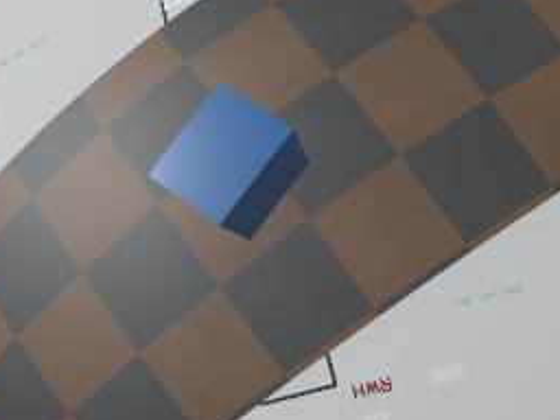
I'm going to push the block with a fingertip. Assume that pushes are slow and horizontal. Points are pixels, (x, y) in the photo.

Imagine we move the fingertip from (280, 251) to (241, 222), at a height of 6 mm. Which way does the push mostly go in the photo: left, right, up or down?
left

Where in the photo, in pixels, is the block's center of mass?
(235, 167)

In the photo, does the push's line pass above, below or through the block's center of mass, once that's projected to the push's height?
Below it

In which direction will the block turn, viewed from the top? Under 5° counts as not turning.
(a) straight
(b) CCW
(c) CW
c
